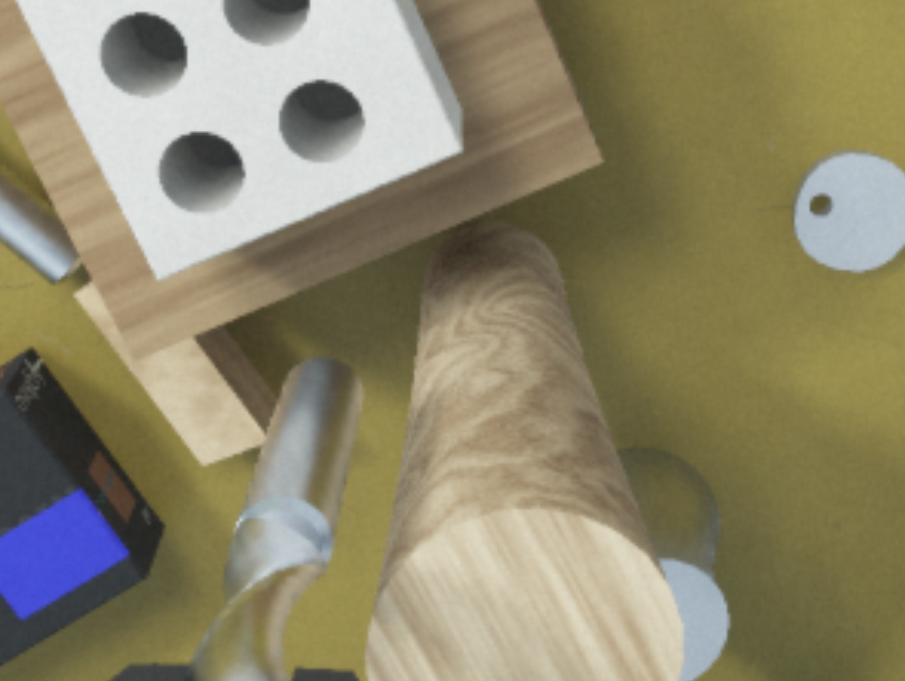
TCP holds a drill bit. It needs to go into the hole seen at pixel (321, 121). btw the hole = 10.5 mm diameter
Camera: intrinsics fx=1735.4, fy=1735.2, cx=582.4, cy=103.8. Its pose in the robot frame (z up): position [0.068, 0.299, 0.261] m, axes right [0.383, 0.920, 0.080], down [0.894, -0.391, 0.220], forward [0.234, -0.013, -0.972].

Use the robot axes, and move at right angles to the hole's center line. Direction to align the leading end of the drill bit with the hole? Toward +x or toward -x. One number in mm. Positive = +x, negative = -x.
-28

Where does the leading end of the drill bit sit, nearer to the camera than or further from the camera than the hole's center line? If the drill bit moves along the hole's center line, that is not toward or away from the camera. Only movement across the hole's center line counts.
further

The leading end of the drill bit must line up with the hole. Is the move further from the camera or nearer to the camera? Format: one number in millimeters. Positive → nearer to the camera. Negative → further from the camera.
+30

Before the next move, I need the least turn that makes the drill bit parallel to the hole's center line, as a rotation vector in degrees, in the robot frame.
[-1, 2, 0]

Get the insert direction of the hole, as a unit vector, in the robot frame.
[0.00, 0.00, -1.00]

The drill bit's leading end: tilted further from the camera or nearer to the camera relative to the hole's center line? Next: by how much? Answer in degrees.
0°

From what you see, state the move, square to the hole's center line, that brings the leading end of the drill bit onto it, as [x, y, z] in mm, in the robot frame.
[-28.0, 11.6, 0.0]

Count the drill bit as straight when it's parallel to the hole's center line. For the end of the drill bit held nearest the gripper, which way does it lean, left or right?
left

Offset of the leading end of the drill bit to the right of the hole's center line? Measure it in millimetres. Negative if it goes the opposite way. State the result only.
+7

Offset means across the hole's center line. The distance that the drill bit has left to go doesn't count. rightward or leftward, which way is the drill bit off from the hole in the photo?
rightward
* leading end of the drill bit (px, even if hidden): (323, 392)
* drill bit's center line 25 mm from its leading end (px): (300, 479)
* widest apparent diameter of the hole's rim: 86 px
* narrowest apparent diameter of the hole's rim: 82 px
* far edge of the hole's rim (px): (312, 162)
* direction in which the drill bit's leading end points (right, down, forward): [-0.05, -0.20, 0.98]
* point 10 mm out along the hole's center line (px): (315, 141)
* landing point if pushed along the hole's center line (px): (330, 355)
